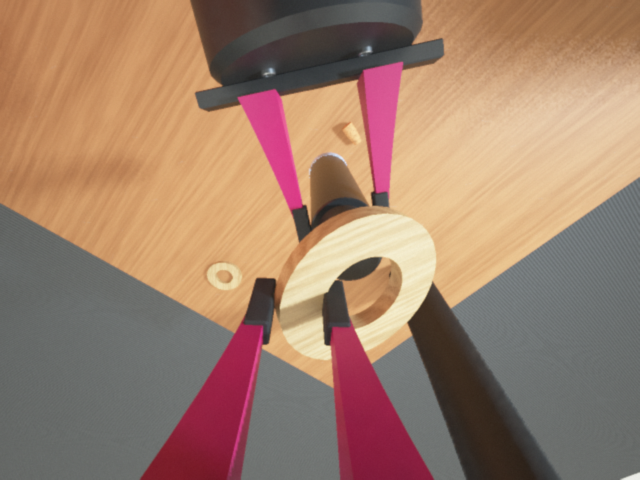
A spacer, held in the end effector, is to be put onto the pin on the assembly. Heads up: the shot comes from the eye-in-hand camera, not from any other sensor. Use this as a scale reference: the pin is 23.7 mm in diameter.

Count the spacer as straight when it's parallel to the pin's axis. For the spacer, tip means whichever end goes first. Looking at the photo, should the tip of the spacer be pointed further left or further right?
It should be pointed further right.
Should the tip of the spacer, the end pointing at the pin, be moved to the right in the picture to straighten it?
Yes
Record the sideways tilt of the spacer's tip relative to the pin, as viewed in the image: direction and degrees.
Left, 19°
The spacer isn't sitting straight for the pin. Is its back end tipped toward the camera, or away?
Away
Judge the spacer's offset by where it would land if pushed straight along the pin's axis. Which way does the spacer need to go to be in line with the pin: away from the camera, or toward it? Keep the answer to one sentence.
It needs to go toward the camera.
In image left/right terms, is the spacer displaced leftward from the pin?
Yes
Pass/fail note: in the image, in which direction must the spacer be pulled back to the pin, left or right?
Right
